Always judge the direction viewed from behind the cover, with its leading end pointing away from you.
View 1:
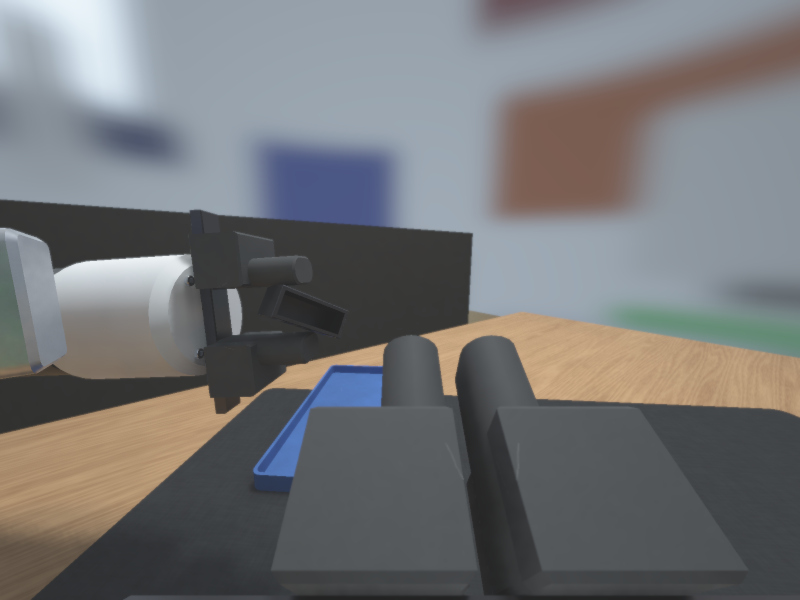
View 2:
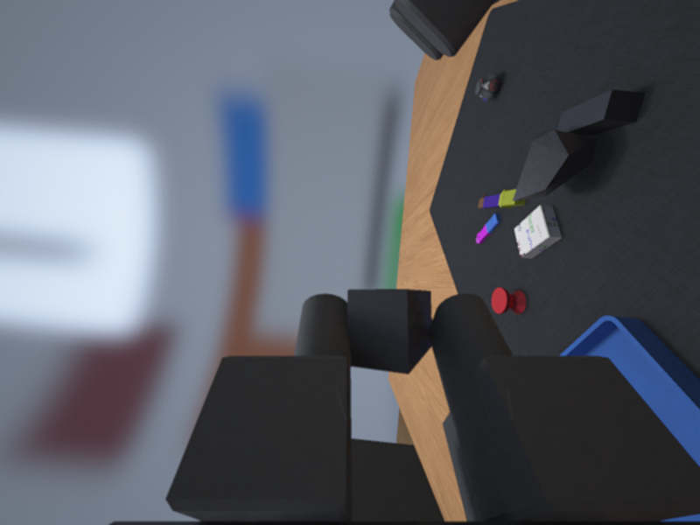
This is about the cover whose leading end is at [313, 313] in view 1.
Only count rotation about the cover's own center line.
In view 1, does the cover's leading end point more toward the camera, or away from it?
Toward

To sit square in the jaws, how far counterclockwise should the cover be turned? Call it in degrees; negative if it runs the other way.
-26
